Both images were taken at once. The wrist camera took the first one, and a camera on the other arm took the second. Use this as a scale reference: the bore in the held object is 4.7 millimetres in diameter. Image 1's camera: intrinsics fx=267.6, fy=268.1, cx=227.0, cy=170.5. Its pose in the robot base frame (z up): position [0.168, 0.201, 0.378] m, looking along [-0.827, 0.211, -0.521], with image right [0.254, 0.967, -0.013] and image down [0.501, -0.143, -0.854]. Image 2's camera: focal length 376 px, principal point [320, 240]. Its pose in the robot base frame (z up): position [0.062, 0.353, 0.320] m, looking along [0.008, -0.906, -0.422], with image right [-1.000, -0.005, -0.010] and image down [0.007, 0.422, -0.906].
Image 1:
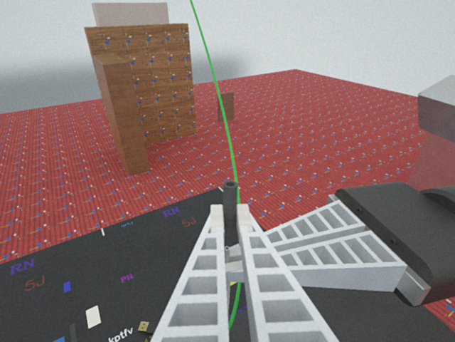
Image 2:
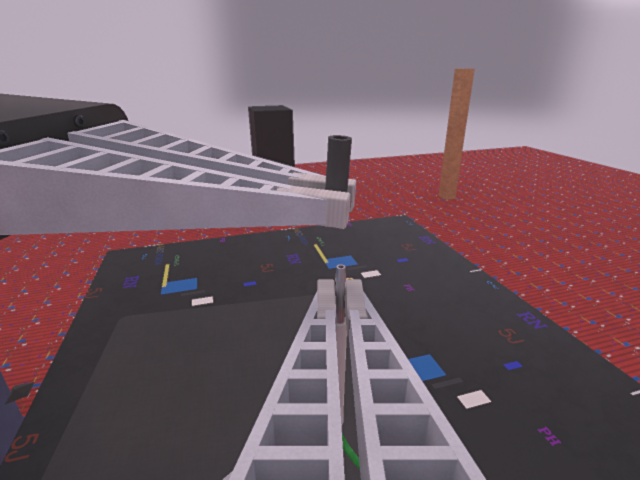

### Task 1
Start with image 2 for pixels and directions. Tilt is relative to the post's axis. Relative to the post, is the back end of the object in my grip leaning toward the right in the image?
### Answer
Yes

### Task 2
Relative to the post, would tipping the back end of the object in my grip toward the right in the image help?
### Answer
No

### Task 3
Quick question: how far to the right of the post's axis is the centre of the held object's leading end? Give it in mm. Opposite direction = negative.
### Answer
-2.8

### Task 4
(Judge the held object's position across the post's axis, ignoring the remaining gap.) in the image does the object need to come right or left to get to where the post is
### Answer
right

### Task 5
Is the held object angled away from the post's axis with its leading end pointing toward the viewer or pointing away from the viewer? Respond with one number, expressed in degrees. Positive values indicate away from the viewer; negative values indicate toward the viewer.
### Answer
-1
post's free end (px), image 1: [226, 248]
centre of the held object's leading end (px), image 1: [229, 224]
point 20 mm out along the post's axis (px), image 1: [228, 223]
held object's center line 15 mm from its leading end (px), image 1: [230, 202]
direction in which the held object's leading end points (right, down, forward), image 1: [-0.01, 0.89, 0.46]
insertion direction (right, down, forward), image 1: [-0.03, 0.86, 0.50]
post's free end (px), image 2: [340, 266]
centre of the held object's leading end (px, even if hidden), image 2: [334, 214]
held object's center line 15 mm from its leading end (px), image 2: [337, 173]
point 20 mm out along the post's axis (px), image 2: [342, 218]
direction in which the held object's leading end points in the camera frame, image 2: [-0.05, 0.89, 0.46]
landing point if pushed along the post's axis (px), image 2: [333, 267]
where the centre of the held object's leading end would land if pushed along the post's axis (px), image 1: [228, 251]

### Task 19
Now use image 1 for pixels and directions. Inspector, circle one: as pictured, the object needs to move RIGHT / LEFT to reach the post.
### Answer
Left

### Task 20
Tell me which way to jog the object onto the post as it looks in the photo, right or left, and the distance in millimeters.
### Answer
Left, 1.0 millimeters
